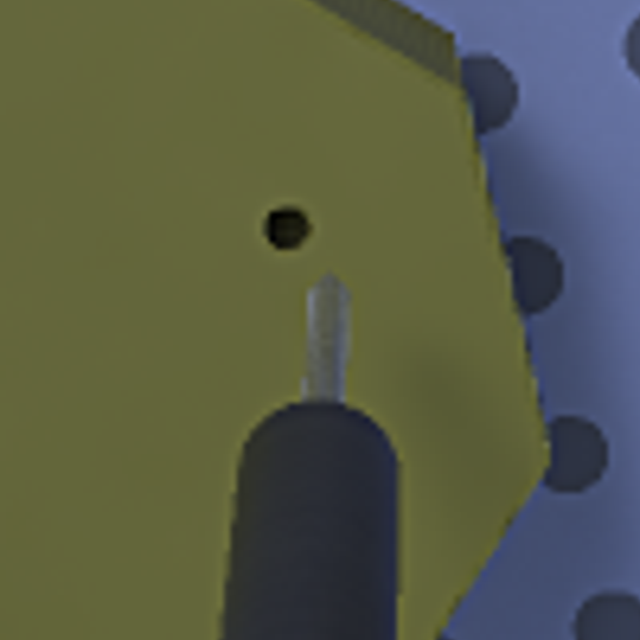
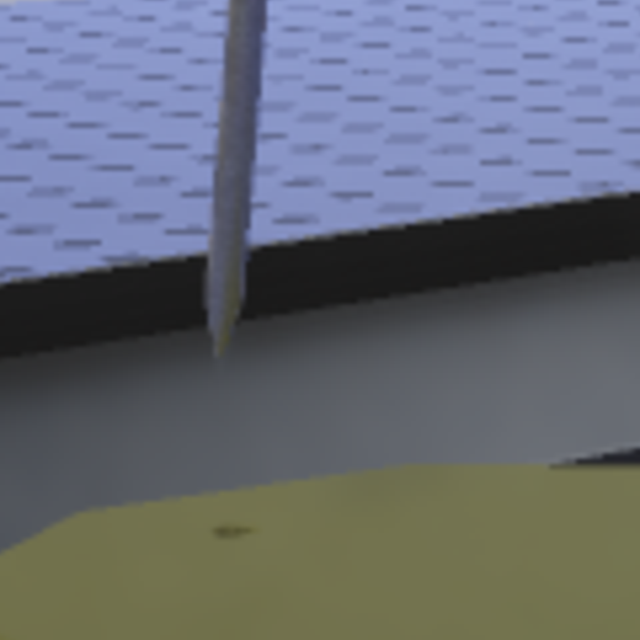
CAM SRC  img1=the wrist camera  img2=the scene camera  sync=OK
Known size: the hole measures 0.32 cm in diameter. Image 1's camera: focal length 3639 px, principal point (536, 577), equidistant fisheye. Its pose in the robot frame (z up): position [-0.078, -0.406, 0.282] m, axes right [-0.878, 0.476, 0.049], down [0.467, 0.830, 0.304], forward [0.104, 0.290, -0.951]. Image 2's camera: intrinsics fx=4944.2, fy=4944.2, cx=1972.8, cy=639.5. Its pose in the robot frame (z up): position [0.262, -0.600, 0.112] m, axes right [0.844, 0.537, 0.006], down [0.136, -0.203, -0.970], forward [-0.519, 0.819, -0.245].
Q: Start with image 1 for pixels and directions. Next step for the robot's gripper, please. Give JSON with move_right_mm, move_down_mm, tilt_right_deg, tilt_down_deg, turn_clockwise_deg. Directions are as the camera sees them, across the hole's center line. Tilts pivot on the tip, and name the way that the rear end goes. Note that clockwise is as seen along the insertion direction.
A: {"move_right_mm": -3.2, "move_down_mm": -0.4, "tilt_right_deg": 1, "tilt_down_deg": -9, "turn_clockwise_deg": 0}
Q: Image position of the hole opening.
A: (287, 229)
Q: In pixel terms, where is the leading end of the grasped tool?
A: (330, 275)
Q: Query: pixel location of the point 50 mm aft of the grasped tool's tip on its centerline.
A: (310, 605)
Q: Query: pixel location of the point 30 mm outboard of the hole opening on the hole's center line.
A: (279, 330)
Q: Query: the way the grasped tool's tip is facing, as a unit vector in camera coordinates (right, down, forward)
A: [-0.03, -0.44, 0.90]
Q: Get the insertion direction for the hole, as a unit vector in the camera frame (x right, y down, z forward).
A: [-0.05, -0.30, 0.95]
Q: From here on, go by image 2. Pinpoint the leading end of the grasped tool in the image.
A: (219, 355)
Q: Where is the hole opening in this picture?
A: (236, 530)
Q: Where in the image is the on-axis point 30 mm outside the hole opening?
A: (204, 140)
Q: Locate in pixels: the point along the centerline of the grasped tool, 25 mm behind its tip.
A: (245, 29)
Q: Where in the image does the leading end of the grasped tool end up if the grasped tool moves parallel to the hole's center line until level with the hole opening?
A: (233, 521)
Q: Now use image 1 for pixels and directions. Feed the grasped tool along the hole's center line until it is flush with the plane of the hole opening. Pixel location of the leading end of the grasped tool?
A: (331, 234)
